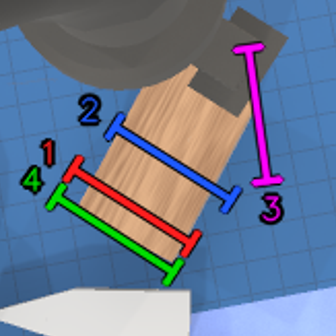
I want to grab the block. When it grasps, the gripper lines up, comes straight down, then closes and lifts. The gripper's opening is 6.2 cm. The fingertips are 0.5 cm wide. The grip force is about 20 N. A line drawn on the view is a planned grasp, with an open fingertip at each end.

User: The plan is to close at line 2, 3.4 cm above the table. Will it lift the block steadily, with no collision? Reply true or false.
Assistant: true
